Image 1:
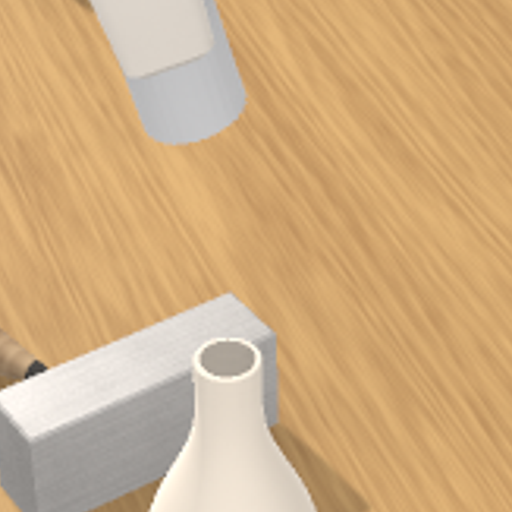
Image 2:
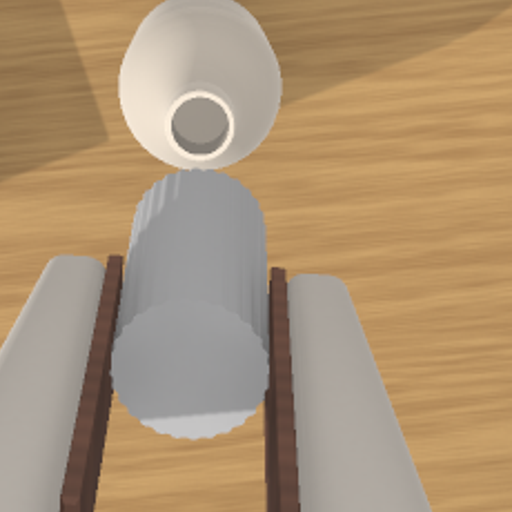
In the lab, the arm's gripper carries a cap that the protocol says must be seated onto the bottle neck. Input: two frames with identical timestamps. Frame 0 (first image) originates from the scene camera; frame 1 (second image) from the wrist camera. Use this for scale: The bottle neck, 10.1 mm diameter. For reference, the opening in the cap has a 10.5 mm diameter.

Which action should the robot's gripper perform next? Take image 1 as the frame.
Swing the cap's rear end 15° right, pivoting on its leading end. Move the cap 3 mm right and 1 mm to the far side. Then guide it straight on.
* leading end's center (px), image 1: [194, 110]
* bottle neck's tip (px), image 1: [227, 358]
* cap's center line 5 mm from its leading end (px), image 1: [183, 80]
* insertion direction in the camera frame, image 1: [0.04, 0.78, 0.62]
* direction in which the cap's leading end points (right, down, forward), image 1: [0.29, 0.74, 0.61]
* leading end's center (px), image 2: [199, 228]
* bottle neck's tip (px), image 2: [200, 126]
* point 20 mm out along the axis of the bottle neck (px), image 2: [200, 153]
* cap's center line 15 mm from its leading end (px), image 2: [193, 306]
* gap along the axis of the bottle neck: 43 mm
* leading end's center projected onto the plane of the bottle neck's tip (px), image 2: [199, 149]
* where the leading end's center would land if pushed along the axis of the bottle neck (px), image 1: [204, 362]

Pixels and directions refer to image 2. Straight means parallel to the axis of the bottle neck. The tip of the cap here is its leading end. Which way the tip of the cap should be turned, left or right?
It should be turned to the left.

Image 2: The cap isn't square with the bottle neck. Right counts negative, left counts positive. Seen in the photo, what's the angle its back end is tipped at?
2°

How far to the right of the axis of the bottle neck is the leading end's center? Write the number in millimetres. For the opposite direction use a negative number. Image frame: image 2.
0
